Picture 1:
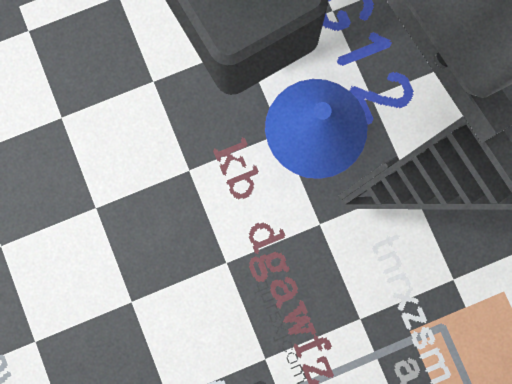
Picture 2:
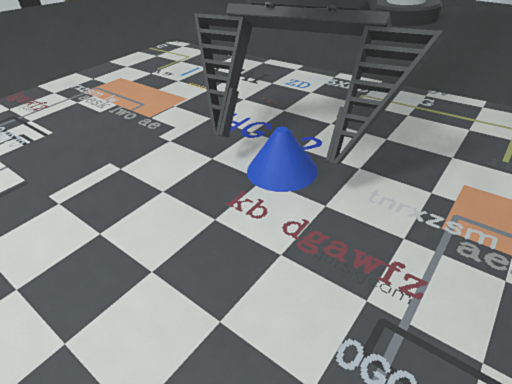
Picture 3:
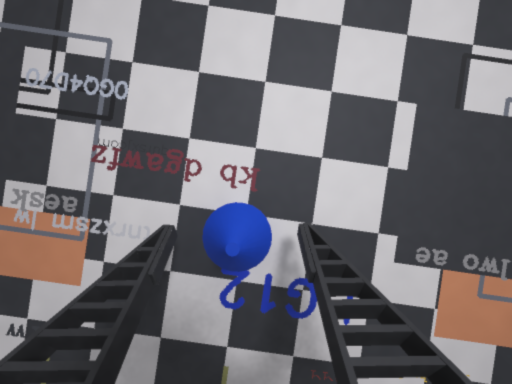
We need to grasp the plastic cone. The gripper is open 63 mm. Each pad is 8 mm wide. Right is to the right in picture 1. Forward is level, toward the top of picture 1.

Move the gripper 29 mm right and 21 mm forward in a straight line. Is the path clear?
Yes.
